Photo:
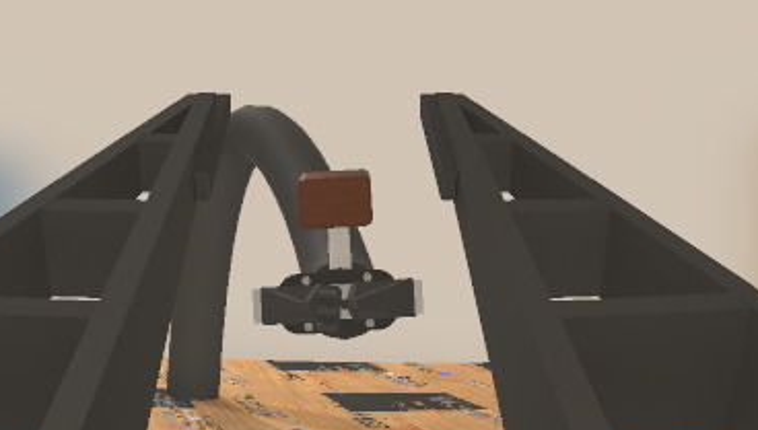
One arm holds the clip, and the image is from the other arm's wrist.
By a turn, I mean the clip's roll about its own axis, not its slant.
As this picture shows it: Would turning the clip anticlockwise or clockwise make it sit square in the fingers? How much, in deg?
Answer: Anticlockwise, 6°
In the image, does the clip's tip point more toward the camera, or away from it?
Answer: Toward
